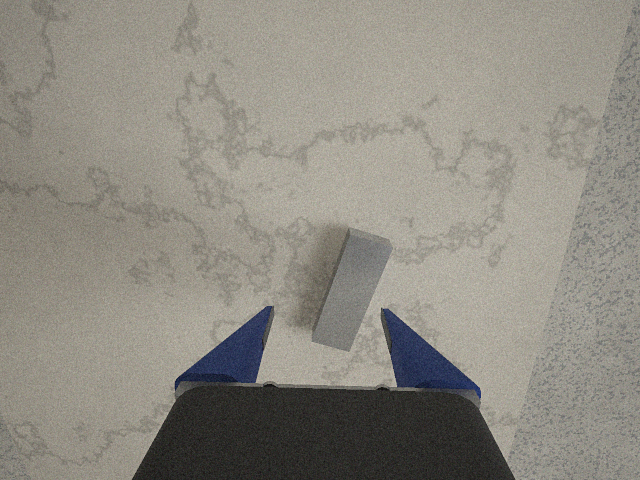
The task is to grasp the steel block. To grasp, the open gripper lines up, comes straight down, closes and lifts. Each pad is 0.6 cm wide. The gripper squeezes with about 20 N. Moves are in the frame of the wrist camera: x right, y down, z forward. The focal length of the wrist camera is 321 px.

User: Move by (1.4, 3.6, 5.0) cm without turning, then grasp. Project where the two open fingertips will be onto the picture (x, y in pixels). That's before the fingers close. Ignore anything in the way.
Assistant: (306, 347) and (387, 349)

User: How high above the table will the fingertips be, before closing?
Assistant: 0.5 cm

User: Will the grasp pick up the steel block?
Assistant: No.
